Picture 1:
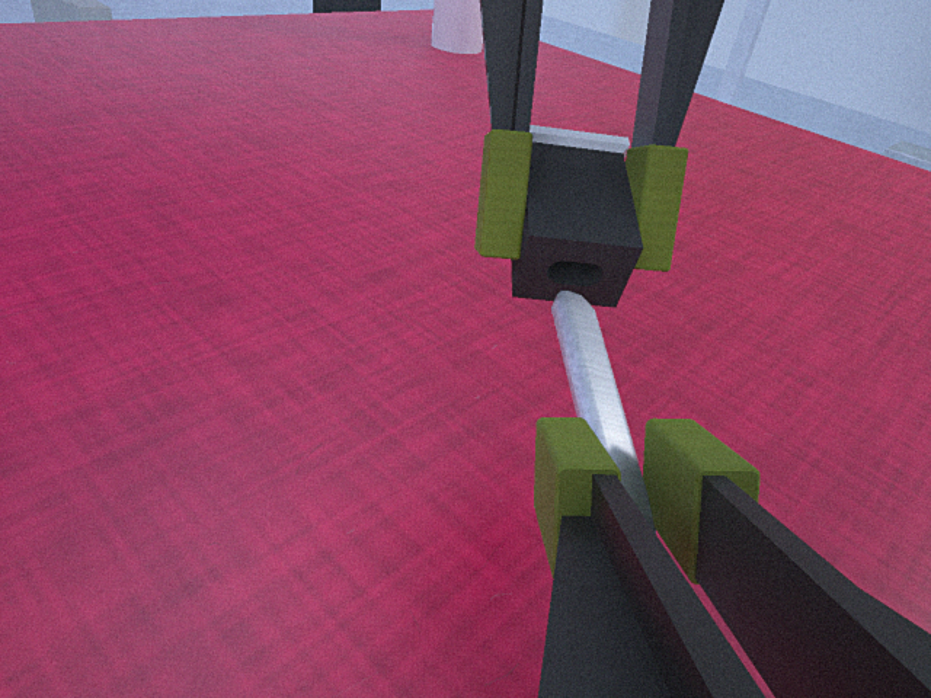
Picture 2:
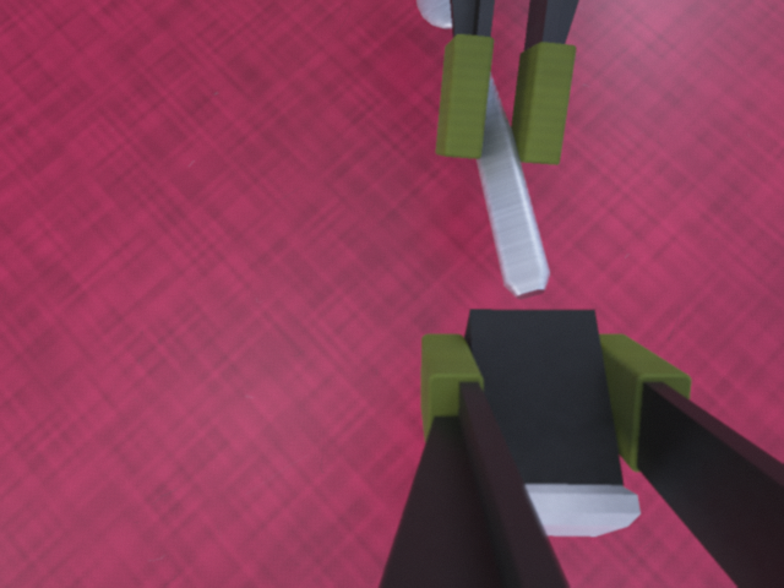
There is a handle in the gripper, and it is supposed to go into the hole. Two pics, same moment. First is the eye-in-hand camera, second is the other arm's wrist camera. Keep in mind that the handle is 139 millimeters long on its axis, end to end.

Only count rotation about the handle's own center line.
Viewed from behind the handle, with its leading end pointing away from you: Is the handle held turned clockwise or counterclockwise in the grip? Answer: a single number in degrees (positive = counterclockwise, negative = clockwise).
-30
